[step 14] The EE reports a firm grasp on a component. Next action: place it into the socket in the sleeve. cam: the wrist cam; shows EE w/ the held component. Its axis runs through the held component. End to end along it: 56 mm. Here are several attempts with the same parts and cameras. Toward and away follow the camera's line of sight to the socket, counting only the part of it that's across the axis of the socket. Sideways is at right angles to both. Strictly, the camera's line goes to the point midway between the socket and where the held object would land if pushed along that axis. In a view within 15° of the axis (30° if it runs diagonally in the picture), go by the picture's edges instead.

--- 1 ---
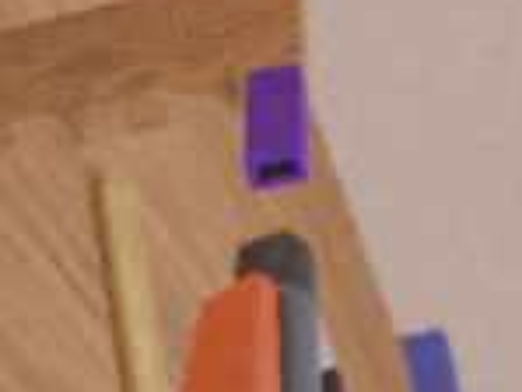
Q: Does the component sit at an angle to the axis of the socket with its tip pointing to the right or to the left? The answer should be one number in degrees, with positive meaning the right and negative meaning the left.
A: 0
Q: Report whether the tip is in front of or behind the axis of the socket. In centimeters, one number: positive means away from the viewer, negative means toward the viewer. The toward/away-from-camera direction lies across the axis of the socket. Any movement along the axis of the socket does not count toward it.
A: 0.4
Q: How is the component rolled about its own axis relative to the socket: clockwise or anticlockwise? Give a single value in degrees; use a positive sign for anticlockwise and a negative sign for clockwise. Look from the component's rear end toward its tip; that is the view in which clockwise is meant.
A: 9
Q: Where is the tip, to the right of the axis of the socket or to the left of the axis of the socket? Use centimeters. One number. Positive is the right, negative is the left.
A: 0.0
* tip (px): (275,236)
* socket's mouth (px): (276,170)

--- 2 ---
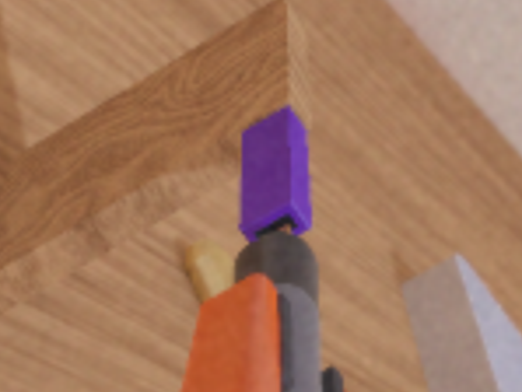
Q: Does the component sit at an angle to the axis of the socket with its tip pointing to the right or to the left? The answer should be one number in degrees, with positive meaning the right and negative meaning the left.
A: 0
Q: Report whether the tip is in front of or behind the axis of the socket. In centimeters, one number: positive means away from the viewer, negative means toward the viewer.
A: 0.0
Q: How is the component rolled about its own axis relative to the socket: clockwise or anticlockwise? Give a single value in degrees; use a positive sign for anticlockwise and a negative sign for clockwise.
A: 0
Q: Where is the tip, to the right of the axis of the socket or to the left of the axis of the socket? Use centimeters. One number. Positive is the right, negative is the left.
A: 0.0
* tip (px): (275,236)
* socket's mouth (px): (275,229)

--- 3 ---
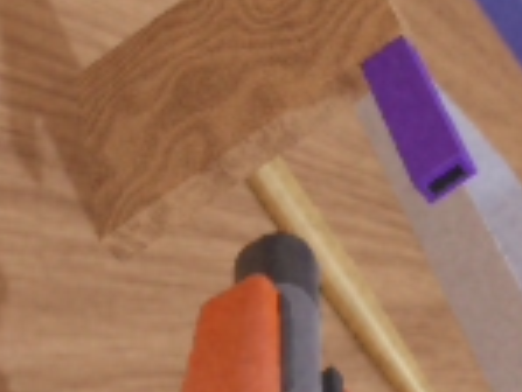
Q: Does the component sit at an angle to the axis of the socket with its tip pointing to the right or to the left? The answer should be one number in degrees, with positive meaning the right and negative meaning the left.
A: 6
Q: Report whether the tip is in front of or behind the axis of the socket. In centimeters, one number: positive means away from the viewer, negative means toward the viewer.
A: -1.0
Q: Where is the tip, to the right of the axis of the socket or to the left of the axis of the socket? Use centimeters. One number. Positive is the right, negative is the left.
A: -2.4
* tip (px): (275,236)
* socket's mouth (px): (446,179)

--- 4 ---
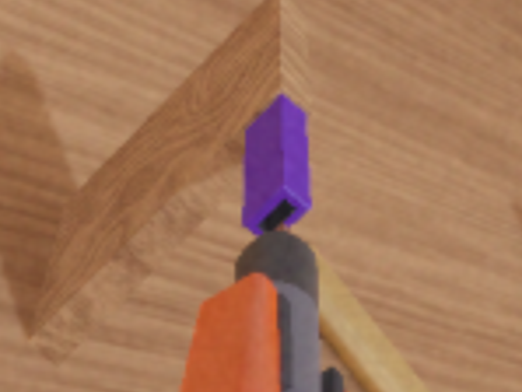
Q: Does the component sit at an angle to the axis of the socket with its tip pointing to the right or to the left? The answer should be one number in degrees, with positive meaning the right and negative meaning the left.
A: 0
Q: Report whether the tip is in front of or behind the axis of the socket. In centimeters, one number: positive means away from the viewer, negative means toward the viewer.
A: 0.0
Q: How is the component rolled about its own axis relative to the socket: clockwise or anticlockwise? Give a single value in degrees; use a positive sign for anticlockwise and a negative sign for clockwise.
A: 0
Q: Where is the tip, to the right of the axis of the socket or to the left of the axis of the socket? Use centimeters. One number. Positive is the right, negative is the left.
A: 0.0
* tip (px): (275,236)
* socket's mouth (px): (276,217)

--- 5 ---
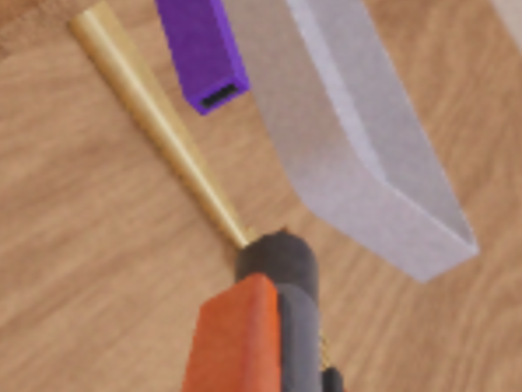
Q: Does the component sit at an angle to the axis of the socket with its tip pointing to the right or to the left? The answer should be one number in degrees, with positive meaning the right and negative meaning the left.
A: 9
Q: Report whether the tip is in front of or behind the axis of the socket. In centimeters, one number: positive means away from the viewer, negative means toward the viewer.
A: 0.3
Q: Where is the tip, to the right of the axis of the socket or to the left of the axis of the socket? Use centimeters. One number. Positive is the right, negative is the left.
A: 0.1
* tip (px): (275,236)
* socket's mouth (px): (218,96)

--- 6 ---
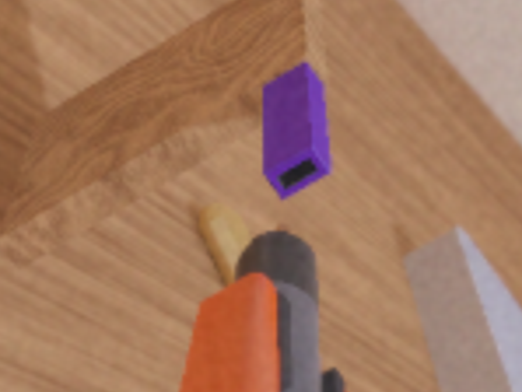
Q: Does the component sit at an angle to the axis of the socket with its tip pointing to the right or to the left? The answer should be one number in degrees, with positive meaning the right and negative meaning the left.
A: 0
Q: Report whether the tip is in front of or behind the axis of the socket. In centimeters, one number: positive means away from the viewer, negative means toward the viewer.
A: 0.2
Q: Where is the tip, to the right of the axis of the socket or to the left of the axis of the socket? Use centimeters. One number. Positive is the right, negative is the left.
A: -0.3
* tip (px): (275,236)
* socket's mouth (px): (297,173)

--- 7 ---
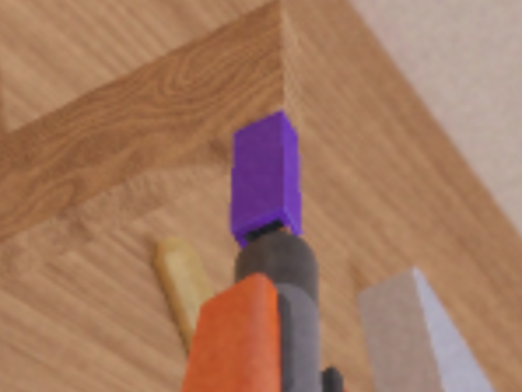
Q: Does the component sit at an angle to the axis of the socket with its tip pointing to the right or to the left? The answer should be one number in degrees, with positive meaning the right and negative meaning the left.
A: 0
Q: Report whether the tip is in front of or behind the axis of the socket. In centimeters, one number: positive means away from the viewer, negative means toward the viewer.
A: 0.0
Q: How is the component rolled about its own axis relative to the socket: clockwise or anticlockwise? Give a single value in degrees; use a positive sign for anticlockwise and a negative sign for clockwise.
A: 5
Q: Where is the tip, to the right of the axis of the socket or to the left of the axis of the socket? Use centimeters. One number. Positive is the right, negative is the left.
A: 0.1
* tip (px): (275,236)
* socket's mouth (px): (265,233)

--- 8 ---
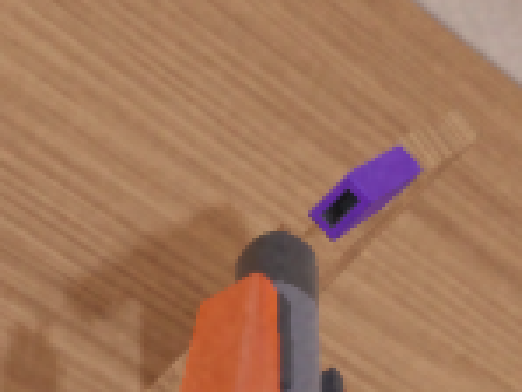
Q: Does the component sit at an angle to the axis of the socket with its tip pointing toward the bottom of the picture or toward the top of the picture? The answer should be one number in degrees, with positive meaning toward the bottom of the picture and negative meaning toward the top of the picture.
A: -24
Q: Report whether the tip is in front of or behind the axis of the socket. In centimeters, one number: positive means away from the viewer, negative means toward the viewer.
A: 0.8
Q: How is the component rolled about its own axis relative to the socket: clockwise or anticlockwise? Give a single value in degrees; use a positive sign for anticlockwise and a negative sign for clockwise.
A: 1
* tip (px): (275,236)
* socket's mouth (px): (339,207)
